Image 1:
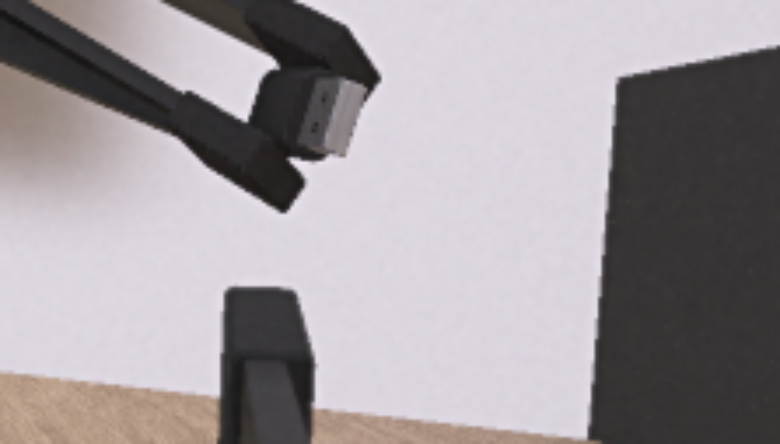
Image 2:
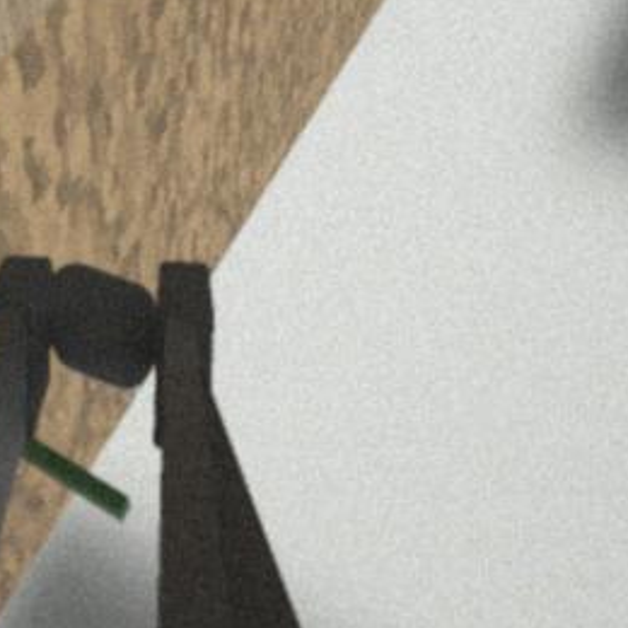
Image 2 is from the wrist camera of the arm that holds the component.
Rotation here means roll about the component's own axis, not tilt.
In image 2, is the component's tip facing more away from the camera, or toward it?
away
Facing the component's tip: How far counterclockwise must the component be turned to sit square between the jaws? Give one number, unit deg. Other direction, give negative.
-19
